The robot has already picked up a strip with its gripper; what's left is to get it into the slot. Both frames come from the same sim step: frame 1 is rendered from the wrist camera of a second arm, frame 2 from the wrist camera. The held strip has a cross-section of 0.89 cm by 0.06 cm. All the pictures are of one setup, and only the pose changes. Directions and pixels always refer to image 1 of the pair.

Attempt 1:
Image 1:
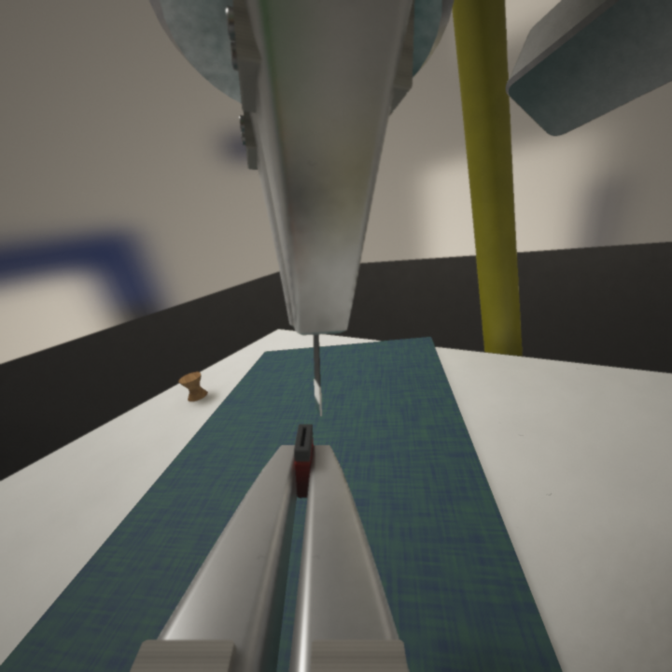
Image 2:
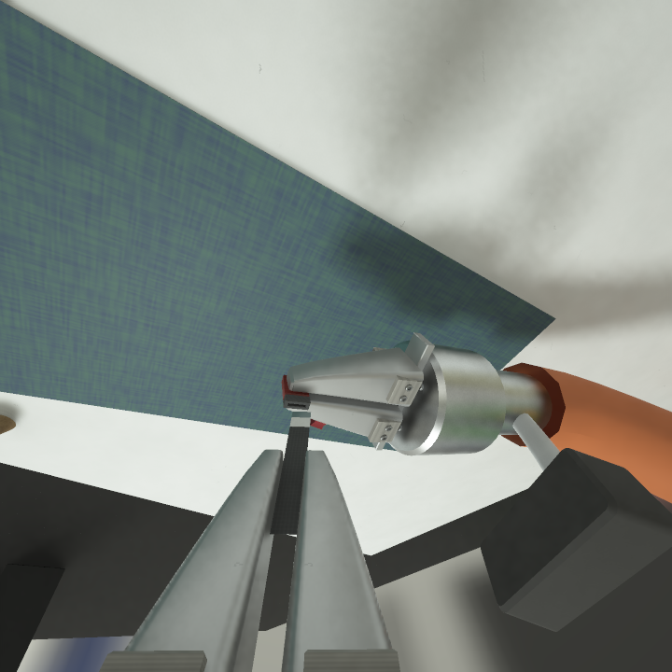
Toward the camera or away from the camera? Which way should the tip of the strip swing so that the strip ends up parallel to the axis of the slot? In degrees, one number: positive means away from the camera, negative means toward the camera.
12

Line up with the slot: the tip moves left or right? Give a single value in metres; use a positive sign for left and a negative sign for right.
0.0055
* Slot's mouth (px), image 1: (303, 436)

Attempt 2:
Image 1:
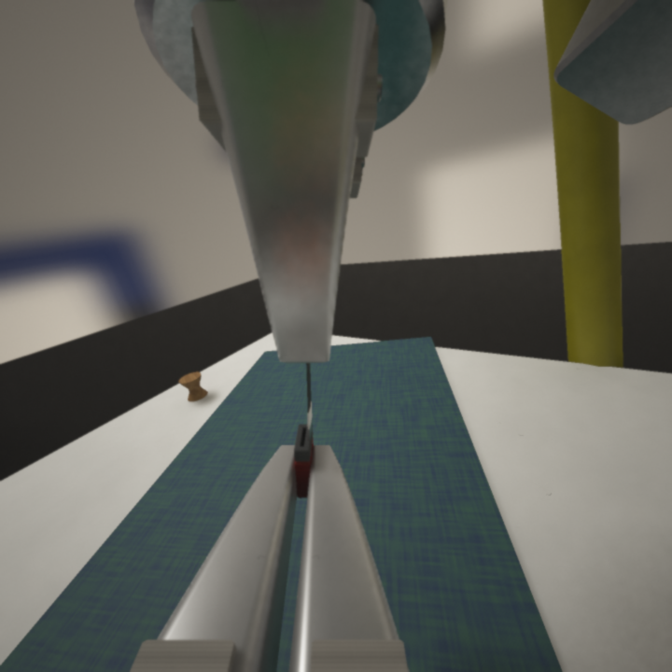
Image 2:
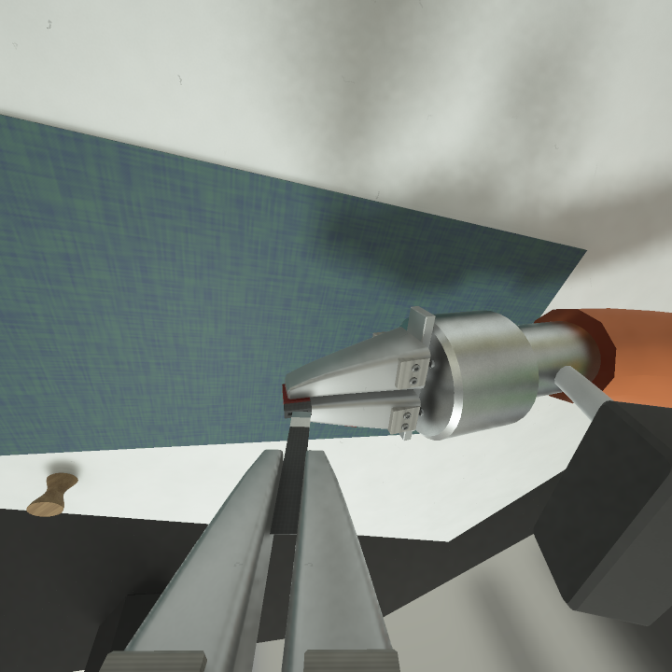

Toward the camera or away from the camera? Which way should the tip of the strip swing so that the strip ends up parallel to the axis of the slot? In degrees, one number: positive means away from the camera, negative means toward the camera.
12

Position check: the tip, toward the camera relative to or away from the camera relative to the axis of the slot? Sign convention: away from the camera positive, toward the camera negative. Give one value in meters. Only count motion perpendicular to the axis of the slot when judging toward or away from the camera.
-0.0019

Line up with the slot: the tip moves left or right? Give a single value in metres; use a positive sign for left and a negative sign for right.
0.0024
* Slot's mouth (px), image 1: (303, 436)

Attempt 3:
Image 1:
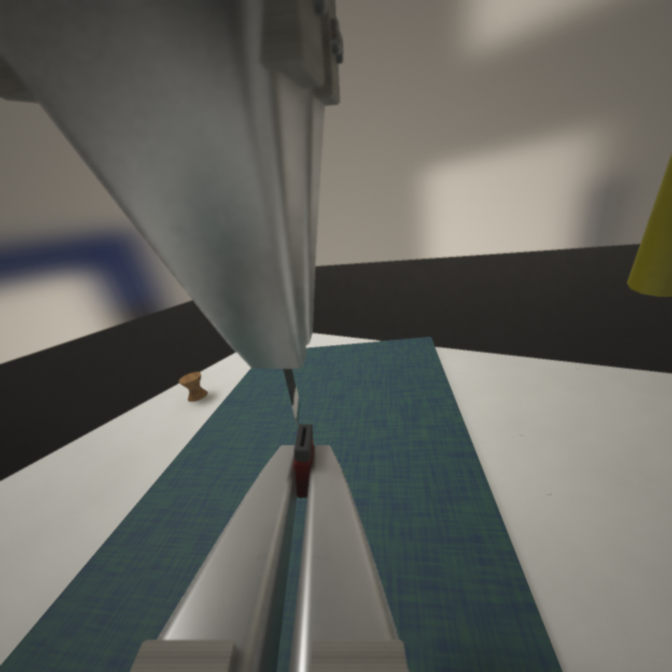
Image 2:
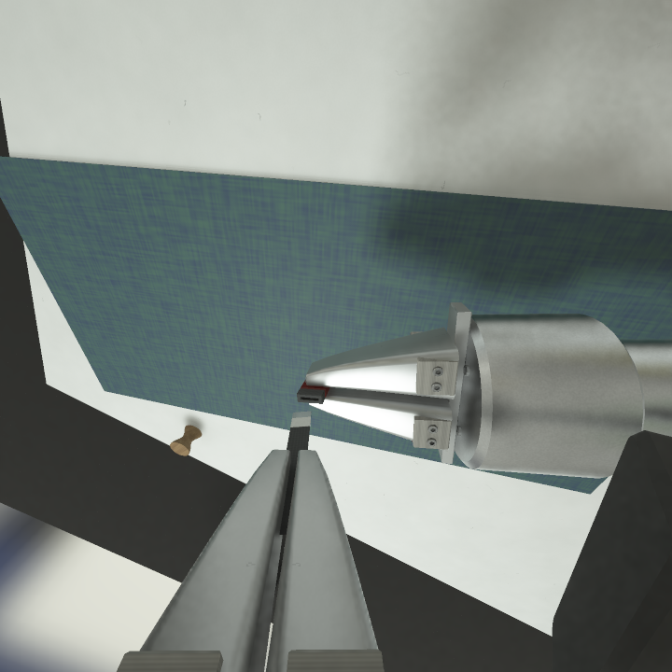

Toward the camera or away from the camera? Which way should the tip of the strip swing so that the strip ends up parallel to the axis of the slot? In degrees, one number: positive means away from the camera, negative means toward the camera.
-13

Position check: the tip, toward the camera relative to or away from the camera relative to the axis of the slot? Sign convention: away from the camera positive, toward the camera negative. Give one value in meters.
0.0012

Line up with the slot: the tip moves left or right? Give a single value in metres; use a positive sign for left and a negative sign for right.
-0.0014
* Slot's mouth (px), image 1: (303, 436)

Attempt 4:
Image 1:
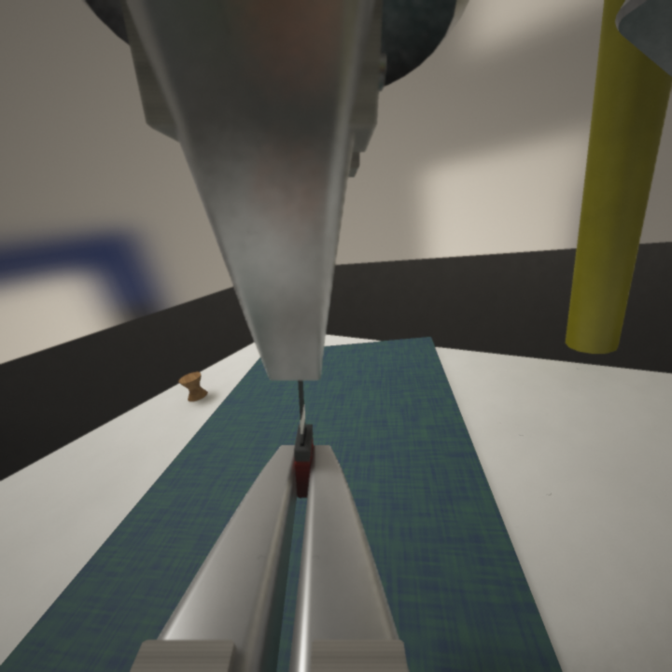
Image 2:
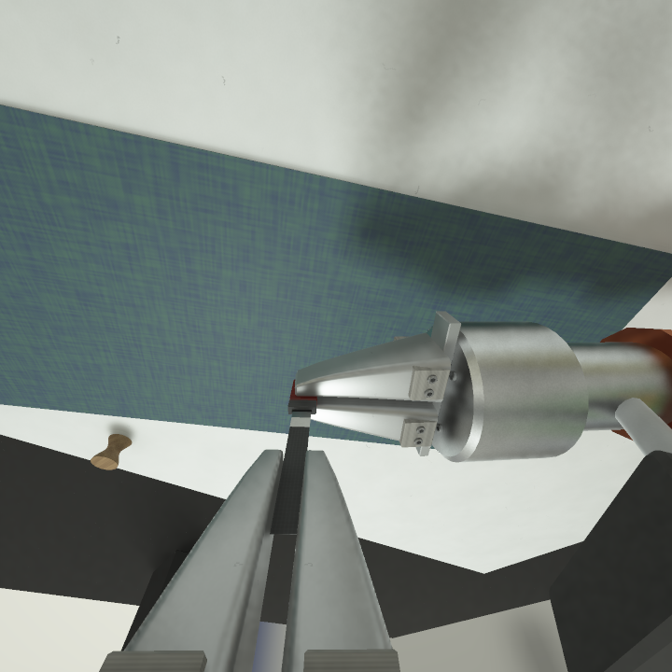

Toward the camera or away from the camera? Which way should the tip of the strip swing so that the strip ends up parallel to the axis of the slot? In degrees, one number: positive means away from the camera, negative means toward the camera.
0

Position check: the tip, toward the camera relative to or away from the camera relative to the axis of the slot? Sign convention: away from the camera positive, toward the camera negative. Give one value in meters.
0.0000

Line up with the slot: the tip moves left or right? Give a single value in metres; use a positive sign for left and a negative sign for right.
0.0000
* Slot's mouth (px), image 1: (303, 436)

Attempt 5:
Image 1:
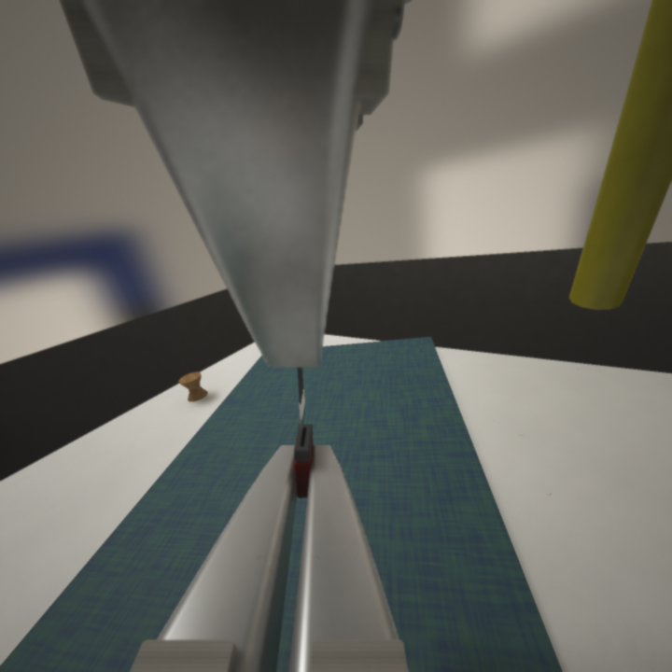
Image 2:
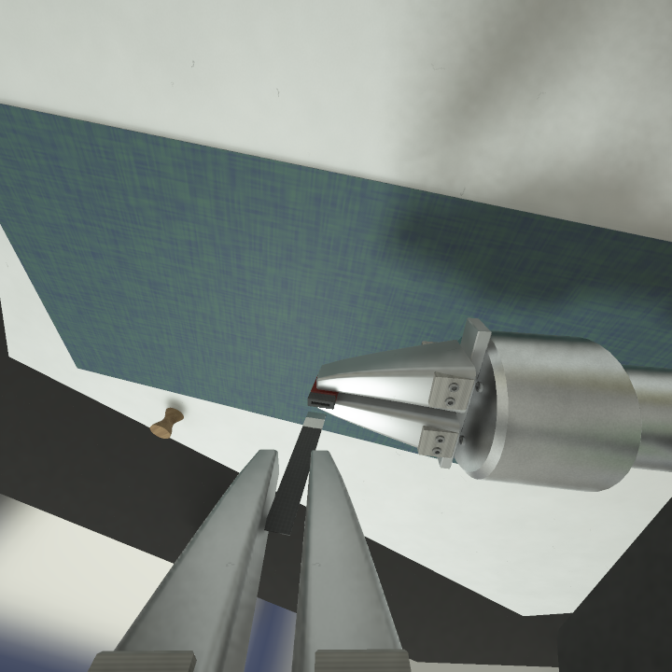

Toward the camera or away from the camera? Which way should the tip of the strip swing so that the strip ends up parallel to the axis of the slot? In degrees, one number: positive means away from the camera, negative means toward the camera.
0

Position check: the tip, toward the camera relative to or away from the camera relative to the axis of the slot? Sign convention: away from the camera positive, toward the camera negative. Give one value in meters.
0.0000

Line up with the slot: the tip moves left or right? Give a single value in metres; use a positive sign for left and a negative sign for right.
0.0001
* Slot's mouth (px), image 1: (303, 436)

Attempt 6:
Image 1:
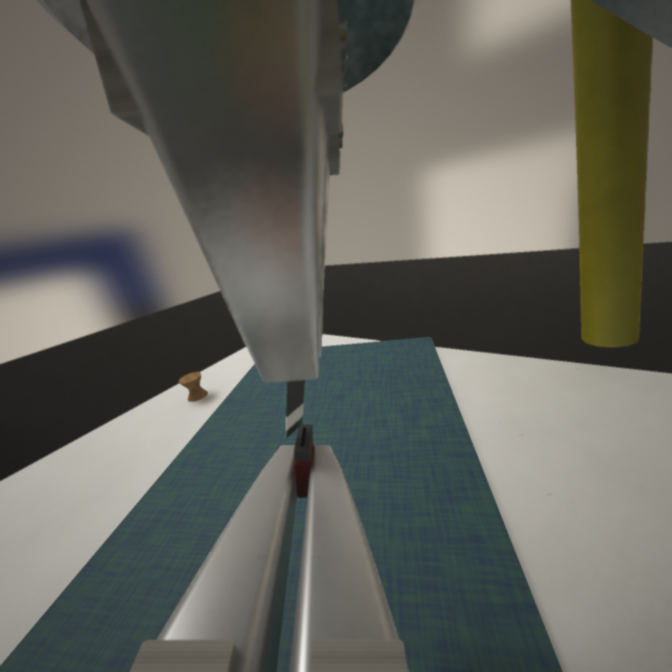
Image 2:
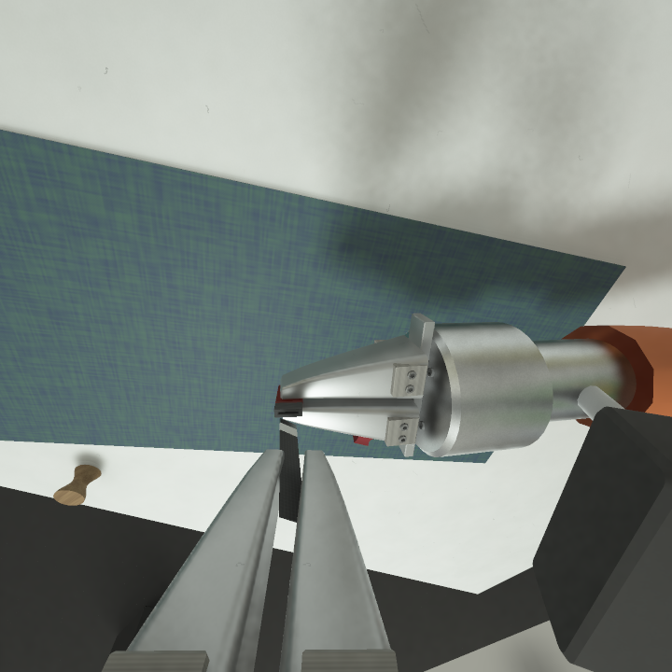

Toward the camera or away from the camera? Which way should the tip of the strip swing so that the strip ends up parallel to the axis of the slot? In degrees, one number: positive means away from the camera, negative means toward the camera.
-6

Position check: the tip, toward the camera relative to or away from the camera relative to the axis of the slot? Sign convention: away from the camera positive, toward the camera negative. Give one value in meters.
0.0006

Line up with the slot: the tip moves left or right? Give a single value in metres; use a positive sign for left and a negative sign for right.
-0.0033
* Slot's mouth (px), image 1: (303, 436)
